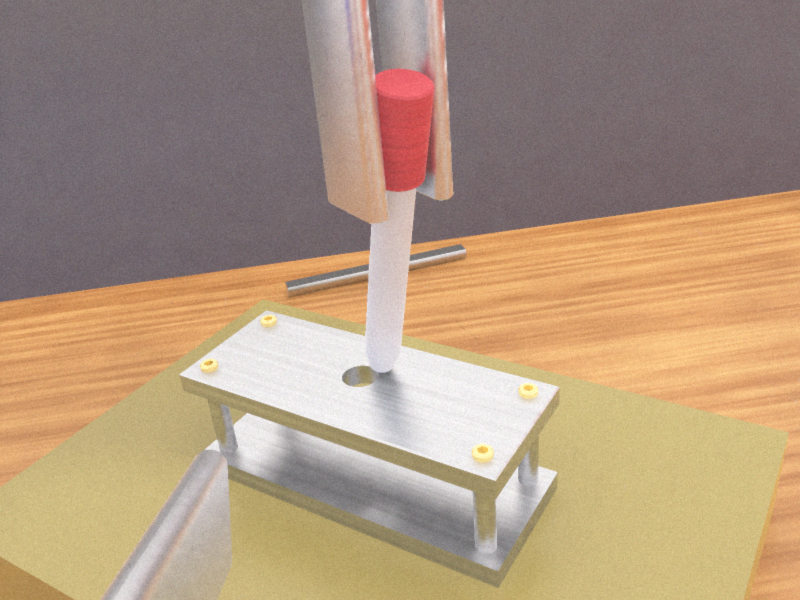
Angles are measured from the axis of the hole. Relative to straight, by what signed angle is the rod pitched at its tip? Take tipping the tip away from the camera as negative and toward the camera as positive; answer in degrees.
-13°
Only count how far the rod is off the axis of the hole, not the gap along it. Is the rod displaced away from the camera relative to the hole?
Yes
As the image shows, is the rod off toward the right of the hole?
Yes
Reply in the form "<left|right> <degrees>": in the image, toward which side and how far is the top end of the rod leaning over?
right 7
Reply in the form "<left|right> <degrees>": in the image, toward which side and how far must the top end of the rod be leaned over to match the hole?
left 7
